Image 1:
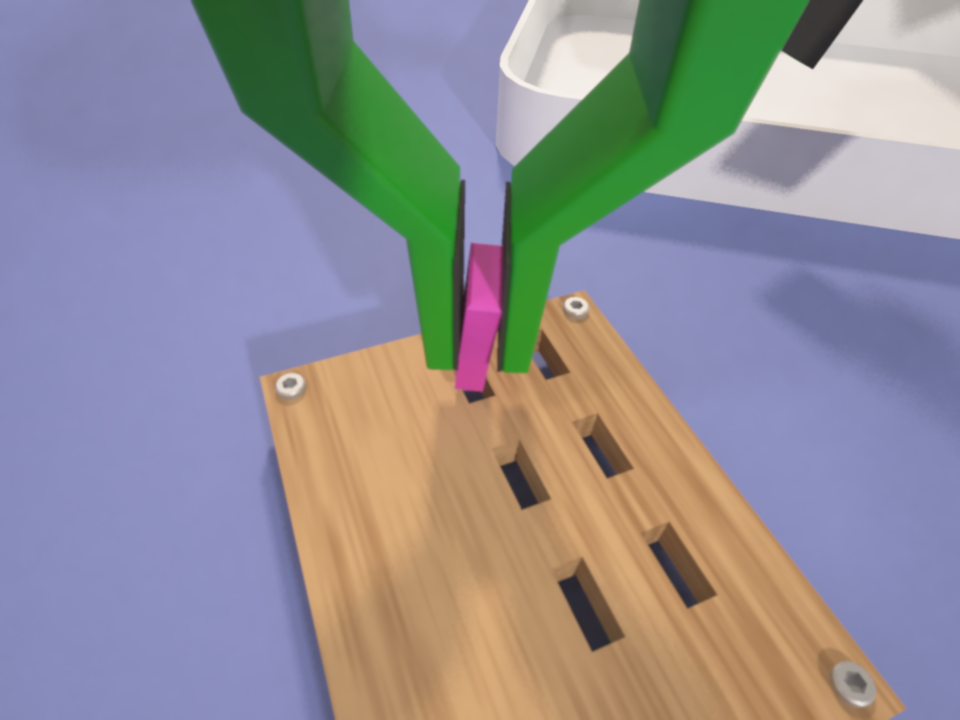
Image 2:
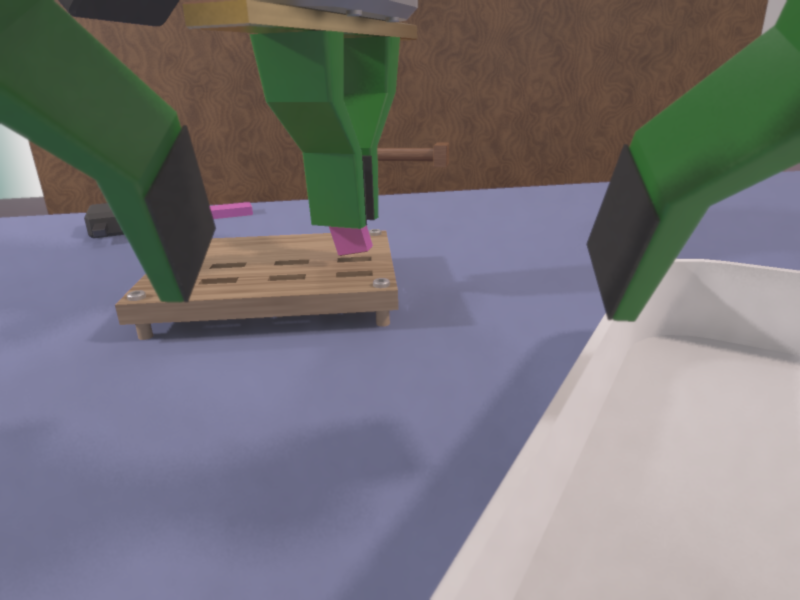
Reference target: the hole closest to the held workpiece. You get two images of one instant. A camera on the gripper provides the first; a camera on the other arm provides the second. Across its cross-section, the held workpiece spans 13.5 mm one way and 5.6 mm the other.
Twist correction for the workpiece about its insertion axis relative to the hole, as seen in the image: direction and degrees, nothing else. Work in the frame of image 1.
counterclockwise 24°
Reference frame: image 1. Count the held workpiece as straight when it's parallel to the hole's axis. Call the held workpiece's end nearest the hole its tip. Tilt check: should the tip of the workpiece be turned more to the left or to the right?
right
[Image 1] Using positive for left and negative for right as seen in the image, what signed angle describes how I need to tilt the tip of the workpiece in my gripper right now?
-4°
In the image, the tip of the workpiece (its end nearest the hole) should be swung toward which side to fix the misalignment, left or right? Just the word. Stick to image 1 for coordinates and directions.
right
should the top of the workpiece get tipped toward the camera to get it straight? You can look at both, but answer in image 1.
no
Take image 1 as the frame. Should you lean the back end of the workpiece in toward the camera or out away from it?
away
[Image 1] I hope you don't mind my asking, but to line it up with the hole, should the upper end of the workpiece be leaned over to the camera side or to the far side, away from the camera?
Far side
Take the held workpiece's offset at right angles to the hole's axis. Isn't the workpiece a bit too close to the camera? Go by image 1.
No
